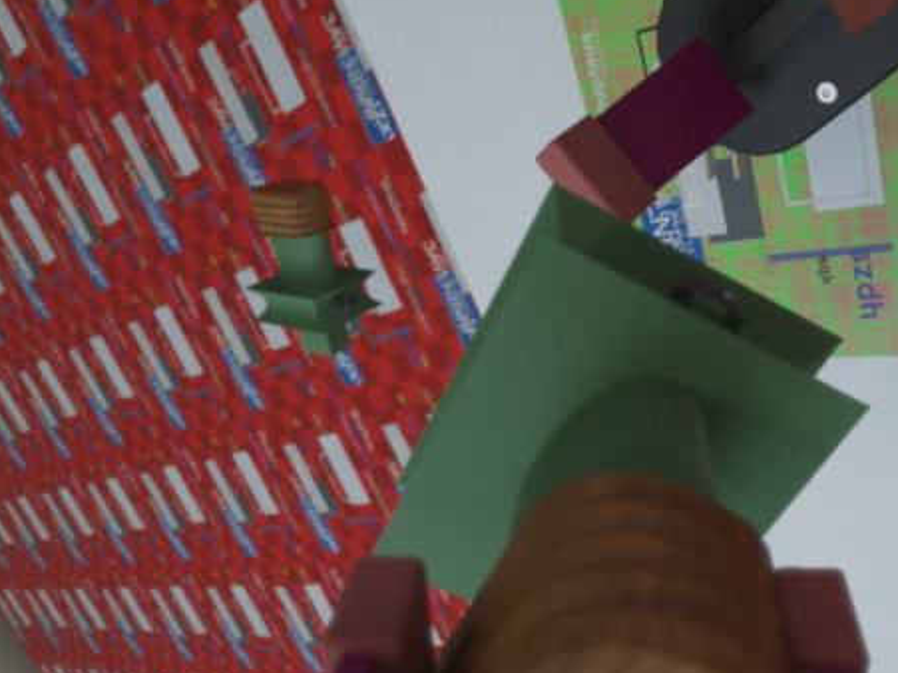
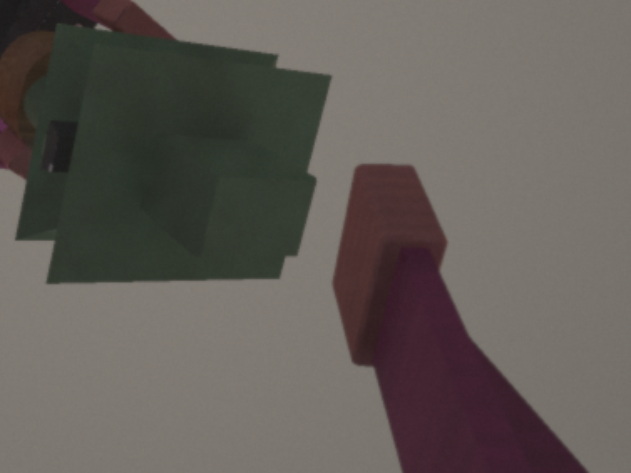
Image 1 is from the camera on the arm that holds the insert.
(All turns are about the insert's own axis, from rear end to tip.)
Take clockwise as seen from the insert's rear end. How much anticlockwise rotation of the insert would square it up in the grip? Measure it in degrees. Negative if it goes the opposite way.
28.0

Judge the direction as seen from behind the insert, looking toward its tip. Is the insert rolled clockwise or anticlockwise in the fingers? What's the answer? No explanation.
Clockwise
